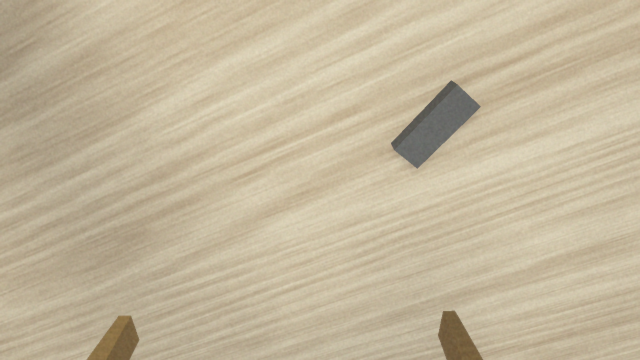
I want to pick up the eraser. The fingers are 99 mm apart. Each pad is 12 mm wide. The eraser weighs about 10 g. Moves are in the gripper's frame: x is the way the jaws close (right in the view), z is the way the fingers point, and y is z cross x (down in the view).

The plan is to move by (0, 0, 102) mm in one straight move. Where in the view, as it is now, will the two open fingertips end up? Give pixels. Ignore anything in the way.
(212, 181) and (386, 179)

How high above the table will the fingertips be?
39 mm

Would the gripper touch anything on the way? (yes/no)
no

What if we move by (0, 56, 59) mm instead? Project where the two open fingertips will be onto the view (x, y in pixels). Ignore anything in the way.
(208, 309) and (392, 306)

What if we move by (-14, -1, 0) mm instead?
(91, 327) and (397, 323)

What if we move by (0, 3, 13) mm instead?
(152, 305) and (428, 301)
